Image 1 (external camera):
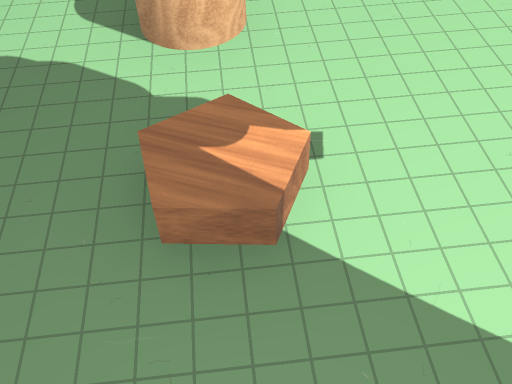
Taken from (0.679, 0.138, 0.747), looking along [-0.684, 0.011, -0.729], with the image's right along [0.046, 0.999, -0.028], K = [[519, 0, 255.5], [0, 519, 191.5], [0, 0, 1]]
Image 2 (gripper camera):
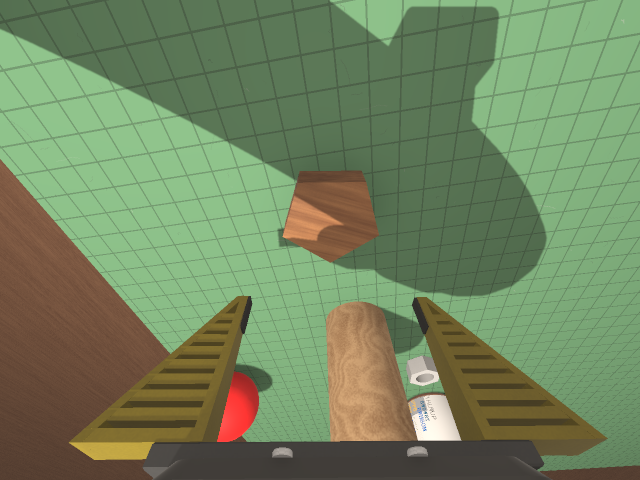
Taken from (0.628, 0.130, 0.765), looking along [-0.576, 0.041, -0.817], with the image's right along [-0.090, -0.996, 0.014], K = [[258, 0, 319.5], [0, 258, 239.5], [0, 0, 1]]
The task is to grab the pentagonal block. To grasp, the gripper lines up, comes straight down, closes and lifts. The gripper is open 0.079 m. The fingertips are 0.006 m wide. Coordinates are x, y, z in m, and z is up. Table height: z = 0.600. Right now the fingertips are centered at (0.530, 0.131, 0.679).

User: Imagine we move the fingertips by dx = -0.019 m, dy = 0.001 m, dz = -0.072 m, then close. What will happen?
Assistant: It slips out as the fingers close.
